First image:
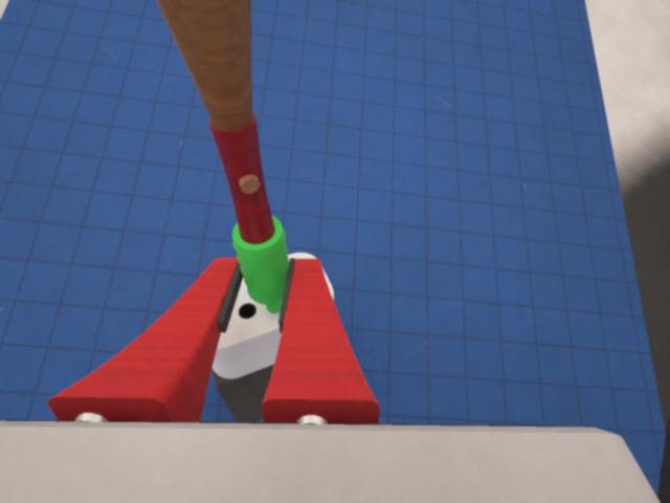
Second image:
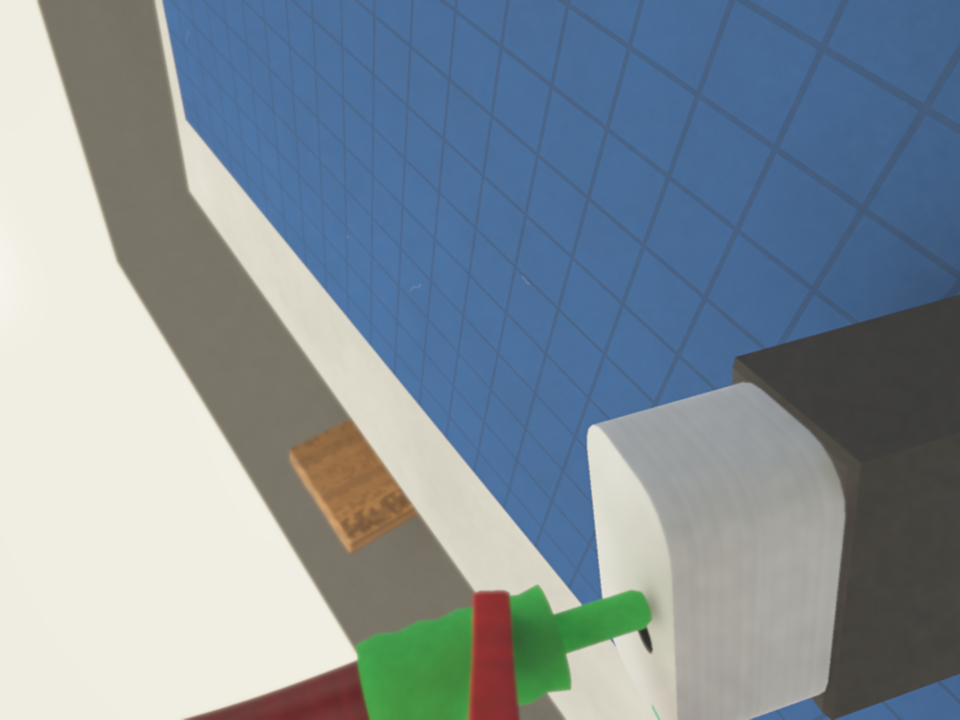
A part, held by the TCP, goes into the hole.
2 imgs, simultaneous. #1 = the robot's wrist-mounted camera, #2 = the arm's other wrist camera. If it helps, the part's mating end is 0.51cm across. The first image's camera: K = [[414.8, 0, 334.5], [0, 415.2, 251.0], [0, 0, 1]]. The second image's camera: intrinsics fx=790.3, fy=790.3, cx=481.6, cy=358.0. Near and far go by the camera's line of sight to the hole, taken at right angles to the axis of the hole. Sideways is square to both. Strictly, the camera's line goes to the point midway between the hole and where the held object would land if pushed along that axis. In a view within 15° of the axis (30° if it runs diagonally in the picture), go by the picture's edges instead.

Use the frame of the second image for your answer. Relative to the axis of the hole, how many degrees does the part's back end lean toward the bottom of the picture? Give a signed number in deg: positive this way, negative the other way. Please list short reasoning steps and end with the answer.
Tip at (645, 606)
30 mm back along its center line: (425, 677)
If it were straight, that would be at (426, 677)
The difference has a component of 0.6 px toward the top of the picture
At about 8.42 px/mm, that's 0.6 / 8.42 = 0.1 mm
Its back end leans asin(0.1 / 30) = 0° that way
Answer: 0

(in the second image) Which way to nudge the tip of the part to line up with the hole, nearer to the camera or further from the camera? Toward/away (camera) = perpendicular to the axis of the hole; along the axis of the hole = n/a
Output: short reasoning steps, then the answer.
The second image: tip at (645, 606), hole at (643, 632)
The first image: tip at (274, 308), hole at (247, 310)
Let g be the gap along the axis, d the offset away from the second image's camera, and s the offset downward in the second image
s ≈ -3.0 mm
In the second image it looks -1.4 mm out along the axis: 0.97 g + 0.24 d = -1.4
In the first image it looks 8.4 mm across the axis (right is positive): -0.77 d - 0.64 s = 8.4
Solving: g = 0.6 mm, d = -8.4 mm
Answer: further

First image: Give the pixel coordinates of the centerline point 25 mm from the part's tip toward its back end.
(264, 260)

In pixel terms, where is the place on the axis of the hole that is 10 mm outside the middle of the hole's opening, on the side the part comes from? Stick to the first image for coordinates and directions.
(241, 293)

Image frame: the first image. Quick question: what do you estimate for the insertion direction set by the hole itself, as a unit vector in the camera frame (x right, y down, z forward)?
[0.01, 0.63, 0.78]

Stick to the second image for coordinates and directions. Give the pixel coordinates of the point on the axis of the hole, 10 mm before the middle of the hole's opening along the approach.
(576, 654)

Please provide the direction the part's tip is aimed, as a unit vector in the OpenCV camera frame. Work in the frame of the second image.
[0.96, -0.25, 0.16]

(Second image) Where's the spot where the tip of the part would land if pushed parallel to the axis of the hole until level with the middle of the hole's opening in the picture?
(649, 604)

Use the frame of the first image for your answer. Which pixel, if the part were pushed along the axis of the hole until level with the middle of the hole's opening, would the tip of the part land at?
(275, 309)

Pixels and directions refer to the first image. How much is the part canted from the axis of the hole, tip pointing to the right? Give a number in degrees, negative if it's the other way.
0
